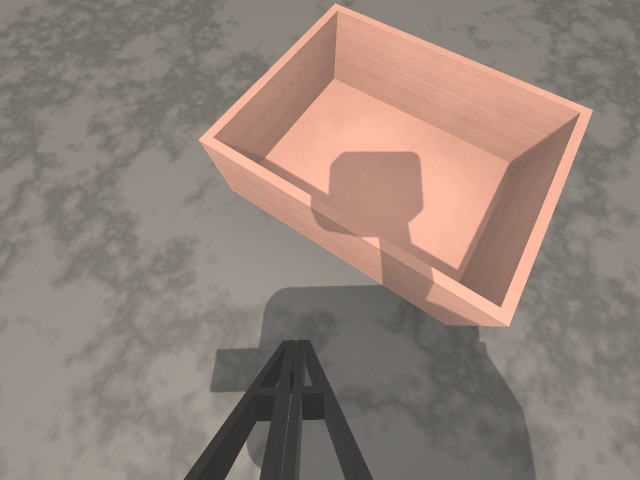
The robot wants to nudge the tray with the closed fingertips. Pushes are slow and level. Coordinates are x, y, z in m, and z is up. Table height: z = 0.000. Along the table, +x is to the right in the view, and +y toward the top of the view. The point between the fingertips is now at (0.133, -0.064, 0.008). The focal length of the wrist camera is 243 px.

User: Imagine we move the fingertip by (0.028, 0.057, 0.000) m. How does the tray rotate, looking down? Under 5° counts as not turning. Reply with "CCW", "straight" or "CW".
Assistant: straight

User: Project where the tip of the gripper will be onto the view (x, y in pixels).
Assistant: (356, 222)

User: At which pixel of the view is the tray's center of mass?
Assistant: (384, 163)
